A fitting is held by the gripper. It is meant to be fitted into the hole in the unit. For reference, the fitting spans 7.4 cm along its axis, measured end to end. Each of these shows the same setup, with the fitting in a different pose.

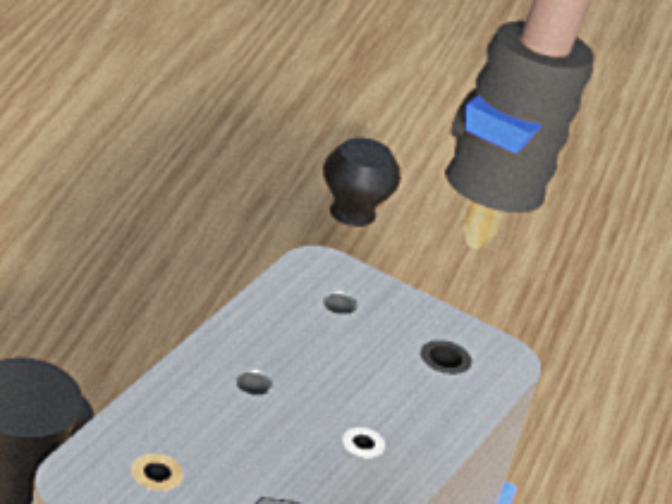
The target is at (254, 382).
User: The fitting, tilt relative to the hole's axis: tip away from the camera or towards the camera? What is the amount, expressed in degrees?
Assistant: towards, 5°
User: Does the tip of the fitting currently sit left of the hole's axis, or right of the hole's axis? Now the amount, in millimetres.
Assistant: right, 29.6 mm
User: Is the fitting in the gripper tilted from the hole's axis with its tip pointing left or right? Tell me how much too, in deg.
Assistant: left, 4°

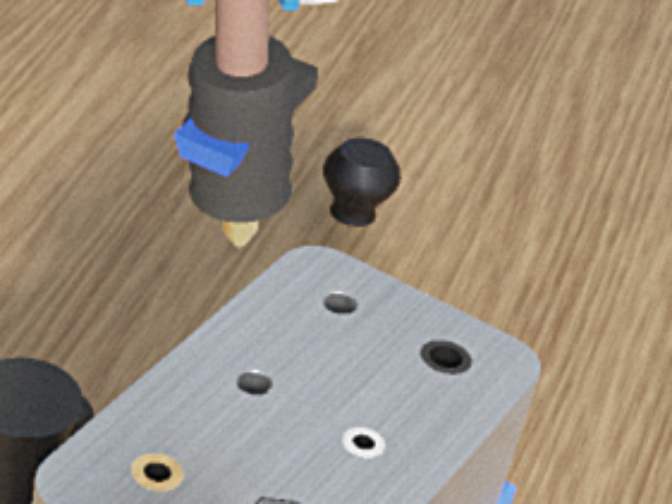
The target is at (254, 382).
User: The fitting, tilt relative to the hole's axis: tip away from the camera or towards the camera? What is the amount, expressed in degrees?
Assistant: away, 7°
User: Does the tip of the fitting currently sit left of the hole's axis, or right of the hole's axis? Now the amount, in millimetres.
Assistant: left, 6.8 mm
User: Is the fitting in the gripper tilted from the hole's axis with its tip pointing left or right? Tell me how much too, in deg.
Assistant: right, 7°

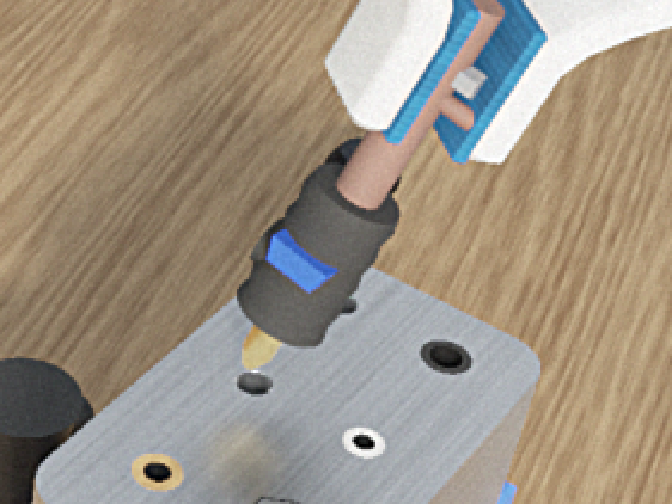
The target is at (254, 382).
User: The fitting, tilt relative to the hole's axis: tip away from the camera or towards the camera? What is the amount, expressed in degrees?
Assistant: towards, 7°
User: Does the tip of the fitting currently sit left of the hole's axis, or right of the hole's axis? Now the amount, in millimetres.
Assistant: left, 1.5 mm
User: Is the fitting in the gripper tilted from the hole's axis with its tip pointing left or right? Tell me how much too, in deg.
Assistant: left, 18°
